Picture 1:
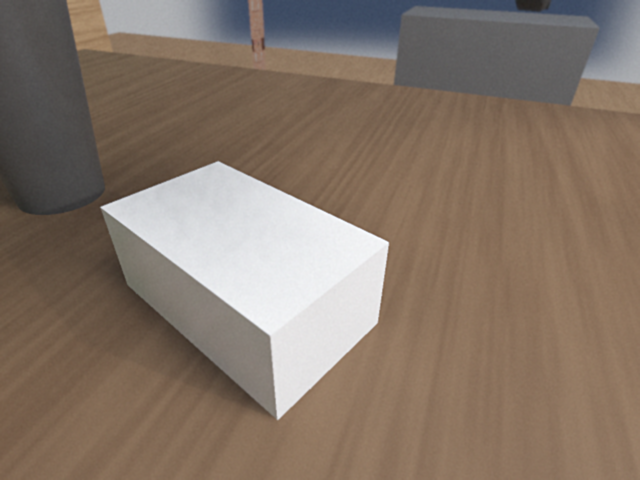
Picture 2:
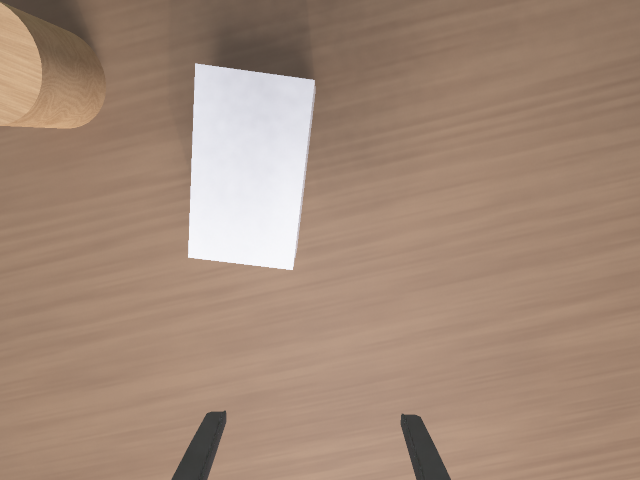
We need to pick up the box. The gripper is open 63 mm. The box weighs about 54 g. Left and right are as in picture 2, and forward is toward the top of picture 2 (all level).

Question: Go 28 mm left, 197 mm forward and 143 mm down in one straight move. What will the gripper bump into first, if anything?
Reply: The box
